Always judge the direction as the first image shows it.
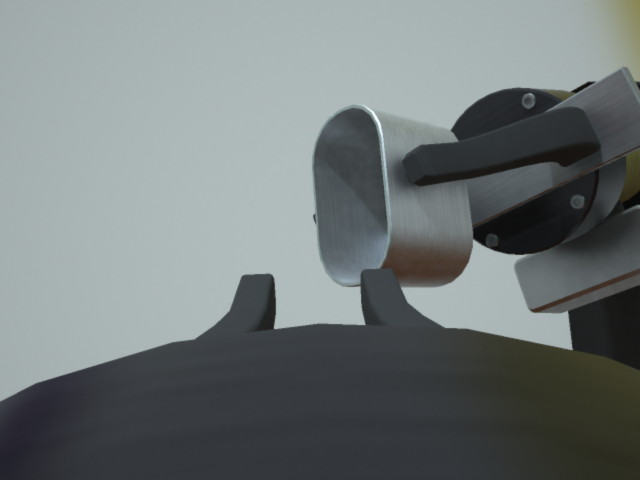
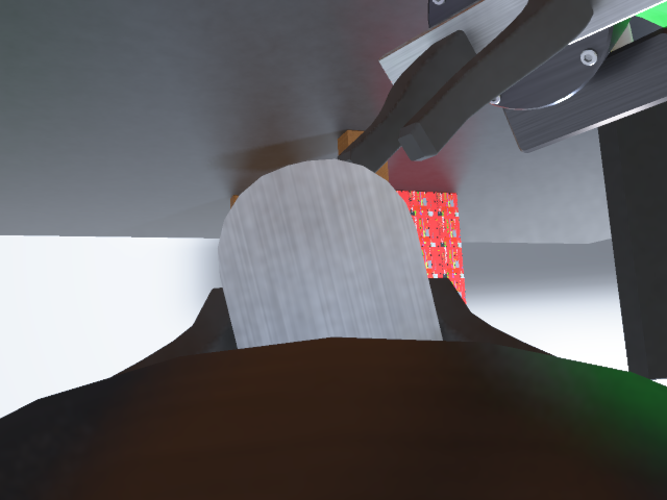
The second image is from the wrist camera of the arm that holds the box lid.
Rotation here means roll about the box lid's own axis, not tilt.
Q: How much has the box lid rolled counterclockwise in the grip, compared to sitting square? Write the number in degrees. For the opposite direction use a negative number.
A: -11
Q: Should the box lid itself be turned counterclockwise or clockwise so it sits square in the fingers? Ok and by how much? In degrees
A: Counterclockwise, 11°
